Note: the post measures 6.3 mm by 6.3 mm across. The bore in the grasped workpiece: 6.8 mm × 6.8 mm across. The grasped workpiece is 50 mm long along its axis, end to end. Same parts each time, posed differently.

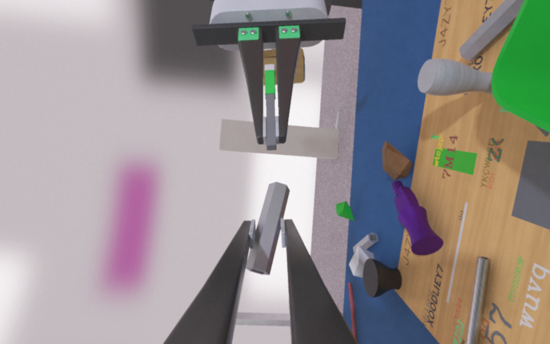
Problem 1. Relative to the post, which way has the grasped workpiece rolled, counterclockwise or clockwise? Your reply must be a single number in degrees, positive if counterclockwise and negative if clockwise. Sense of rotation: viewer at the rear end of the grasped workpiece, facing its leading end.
-14
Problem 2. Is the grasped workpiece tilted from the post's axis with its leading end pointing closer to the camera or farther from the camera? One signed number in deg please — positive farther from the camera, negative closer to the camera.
-4
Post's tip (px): [271, 147]
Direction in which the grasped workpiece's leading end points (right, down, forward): [0.23, -0.85, 0.47]

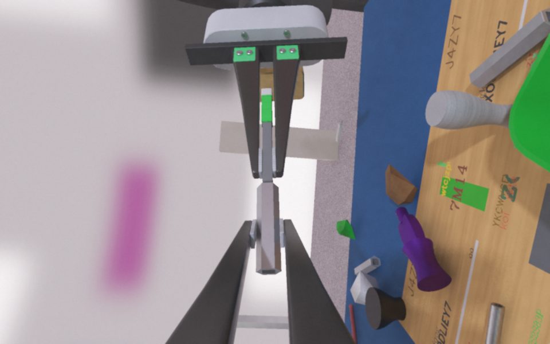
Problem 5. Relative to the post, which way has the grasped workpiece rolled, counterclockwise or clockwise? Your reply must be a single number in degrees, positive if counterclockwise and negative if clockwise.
0
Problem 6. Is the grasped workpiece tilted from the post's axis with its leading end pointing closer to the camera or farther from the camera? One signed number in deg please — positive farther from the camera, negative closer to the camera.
0
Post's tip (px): [267, 183]
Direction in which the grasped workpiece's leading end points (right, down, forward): [-0.02, -0.83, 0.56]

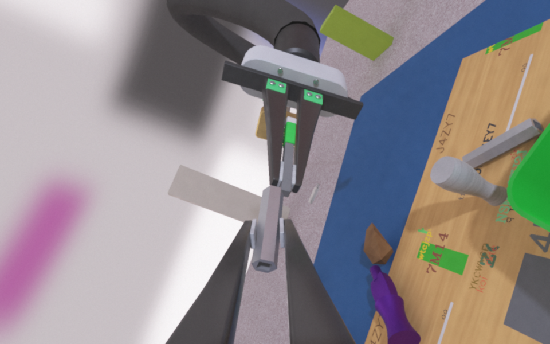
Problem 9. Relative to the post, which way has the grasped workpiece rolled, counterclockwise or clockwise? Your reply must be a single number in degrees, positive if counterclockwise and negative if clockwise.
0
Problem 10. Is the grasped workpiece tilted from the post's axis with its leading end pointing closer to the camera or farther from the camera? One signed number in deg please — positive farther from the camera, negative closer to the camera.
0
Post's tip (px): [284, 193]
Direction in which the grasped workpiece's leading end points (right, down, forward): [0.09, -0.68, 0.73]
